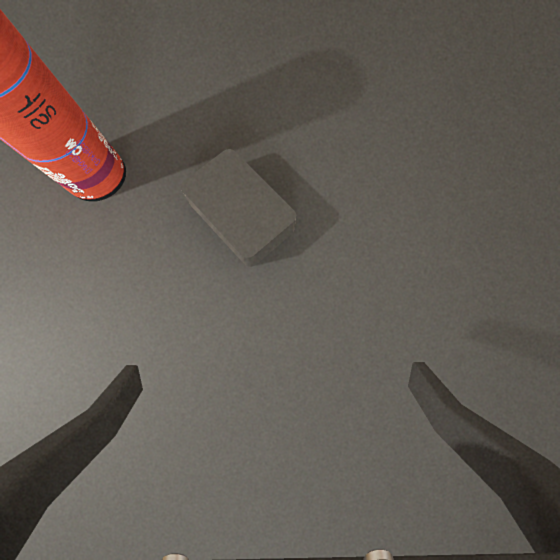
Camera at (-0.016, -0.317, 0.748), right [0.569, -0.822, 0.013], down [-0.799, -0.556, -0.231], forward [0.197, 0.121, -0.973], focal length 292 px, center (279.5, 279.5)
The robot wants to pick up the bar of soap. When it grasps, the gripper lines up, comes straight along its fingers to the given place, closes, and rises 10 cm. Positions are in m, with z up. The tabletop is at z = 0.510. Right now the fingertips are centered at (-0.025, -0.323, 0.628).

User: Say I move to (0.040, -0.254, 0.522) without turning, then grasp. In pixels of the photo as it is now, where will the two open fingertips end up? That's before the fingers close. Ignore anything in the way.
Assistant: (188, 246) and (317, 246)

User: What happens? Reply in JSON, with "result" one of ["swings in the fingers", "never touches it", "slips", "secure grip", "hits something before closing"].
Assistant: {"result": "slips"}
